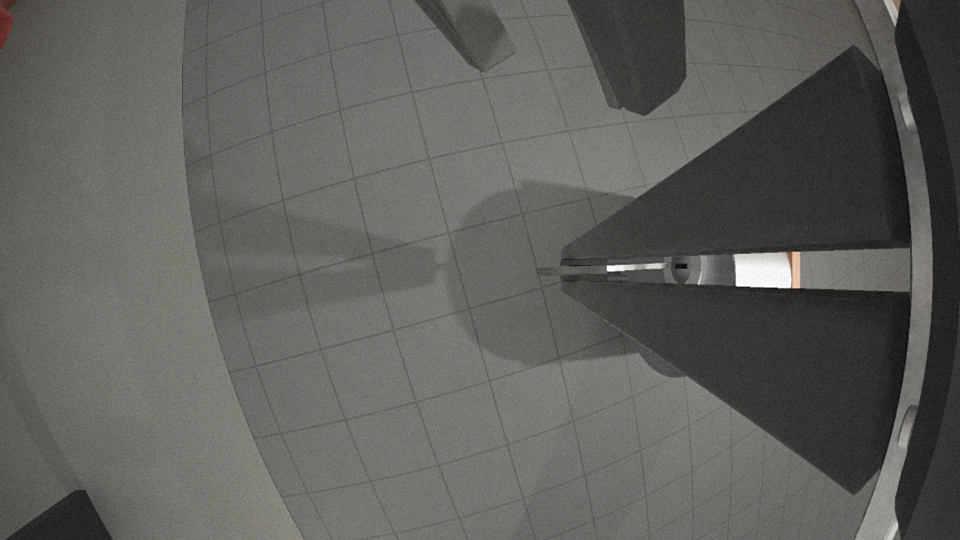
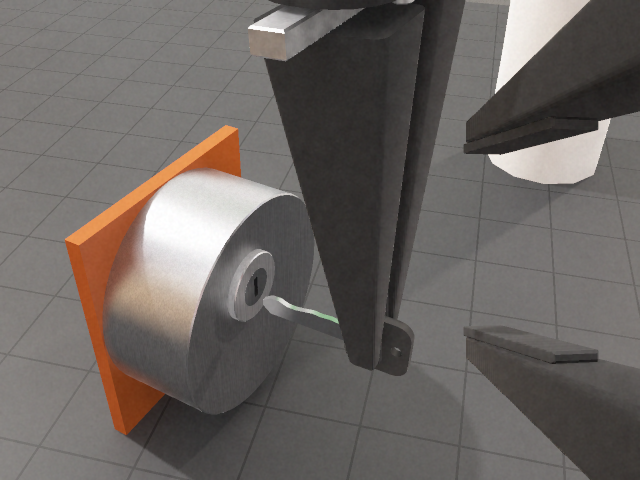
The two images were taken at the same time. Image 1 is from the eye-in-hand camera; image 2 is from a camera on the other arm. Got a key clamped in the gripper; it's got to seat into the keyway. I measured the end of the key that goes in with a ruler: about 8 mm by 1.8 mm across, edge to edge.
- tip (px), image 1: (667, 265)
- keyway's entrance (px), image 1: (681, 266)
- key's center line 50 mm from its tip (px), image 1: (553, 271)
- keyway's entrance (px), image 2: (255, 286)
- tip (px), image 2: (264, 300)
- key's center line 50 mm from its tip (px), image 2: (398, 349)
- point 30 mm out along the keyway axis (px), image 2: (332, 316)
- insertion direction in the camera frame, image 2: [-0.88, -0.30, 0.37]
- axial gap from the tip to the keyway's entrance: 3.5 mm
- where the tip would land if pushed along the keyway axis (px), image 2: (255, 297)
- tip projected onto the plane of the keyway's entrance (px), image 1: (674, 265)
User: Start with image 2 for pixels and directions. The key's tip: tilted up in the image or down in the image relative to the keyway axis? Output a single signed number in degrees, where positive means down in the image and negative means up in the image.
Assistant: +1
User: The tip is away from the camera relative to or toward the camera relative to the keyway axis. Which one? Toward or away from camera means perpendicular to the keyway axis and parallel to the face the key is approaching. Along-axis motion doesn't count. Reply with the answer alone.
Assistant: away
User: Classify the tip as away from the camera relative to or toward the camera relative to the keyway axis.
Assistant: away
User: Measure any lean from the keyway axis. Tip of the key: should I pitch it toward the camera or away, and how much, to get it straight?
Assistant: Away, 2°
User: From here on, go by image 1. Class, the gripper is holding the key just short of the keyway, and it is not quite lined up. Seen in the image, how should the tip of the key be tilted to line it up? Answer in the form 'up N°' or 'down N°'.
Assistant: down 3°
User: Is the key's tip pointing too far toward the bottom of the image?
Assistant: No
